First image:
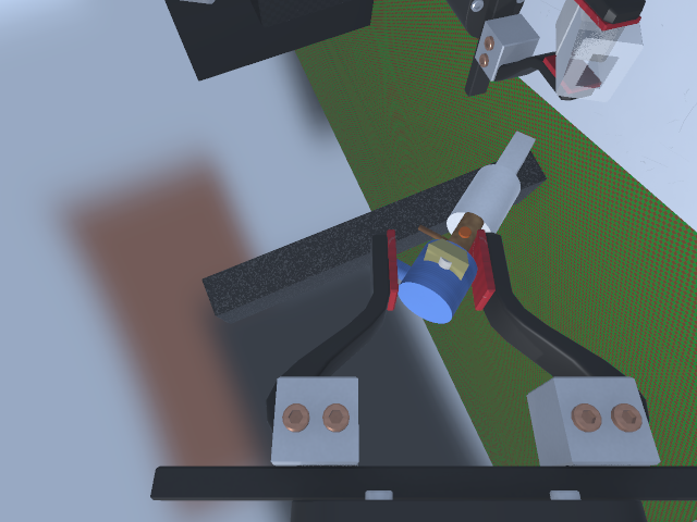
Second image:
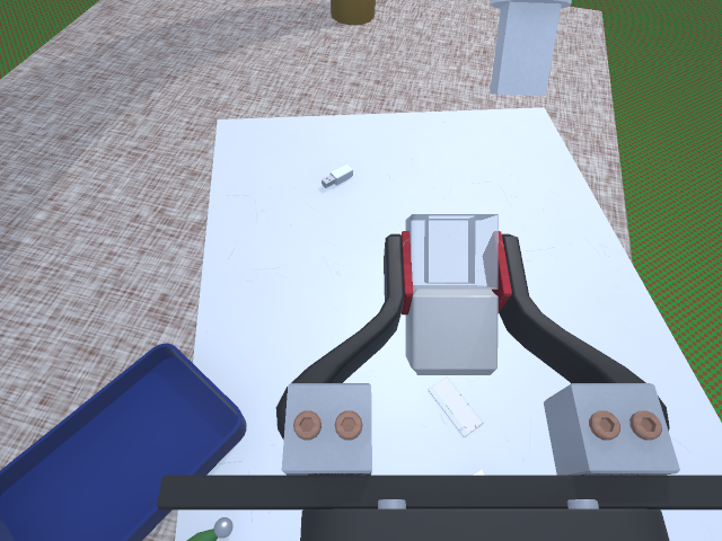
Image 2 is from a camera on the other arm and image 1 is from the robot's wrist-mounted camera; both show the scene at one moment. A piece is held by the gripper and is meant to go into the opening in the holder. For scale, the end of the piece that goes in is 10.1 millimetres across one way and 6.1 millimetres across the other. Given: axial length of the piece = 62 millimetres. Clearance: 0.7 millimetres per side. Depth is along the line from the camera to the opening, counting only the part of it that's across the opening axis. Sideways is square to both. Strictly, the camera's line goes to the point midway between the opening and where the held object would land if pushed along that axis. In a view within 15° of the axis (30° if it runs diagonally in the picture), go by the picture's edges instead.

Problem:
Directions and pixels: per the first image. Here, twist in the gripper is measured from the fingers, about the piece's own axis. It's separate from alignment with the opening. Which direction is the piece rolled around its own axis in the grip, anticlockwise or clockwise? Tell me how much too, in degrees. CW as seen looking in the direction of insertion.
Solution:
1.0° anticlockwise
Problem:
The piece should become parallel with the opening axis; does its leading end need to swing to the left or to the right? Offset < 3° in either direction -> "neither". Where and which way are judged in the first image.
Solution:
Left
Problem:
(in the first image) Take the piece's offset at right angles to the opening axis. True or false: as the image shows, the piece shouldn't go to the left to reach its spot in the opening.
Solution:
True
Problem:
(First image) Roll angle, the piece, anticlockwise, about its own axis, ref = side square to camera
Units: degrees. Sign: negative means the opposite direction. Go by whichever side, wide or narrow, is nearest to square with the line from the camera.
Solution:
3.9
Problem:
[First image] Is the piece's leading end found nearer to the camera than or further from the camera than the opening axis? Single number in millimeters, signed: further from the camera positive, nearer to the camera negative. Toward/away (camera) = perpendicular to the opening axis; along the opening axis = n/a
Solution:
3
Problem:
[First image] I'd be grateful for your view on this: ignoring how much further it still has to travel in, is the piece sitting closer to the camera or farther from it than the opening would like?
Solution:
farther
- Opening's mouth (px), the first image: (596, 71)
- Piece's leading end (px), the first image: (520, 145)
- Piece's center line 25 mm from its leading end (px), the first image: (485, 203)
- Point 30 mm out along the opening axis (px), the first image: (601, 144)
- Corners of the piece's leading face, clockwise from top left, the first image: (517, 131), (535, 139), (524, 160), (507, 152)
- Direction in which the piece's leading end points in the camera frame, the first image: [0.55, -0.75, 0.36]
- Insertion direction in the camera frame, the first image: [0.21, -0.86, 0.46]
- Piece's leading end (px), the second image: (516, 95)
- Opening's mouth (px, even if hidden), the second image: (449, 217)
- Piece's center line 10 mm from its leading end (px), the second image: (524, 43)
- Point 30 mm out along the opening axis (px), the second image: (449, 99)
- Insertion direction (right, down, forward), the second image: [0.00, 1.00, 0.02]
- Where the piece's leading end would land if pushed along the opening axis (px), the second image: (516, 209)
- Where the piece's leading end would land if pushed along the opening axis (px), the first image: (523, 91)
